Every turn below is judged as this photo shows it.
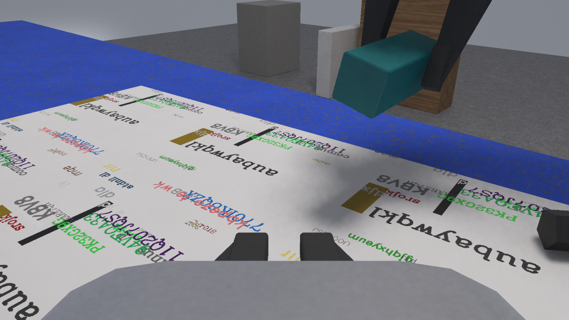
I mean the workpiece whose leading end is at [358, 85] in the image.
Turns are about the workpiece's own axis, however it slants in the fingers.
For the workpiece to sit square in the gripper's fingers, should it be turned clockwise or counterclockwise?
counterclockwise
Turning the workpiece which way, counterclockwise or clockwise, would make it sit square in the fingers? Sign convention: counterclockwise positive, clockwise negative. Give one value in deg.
+14.7
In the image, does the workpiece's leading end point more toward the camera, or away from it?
toward
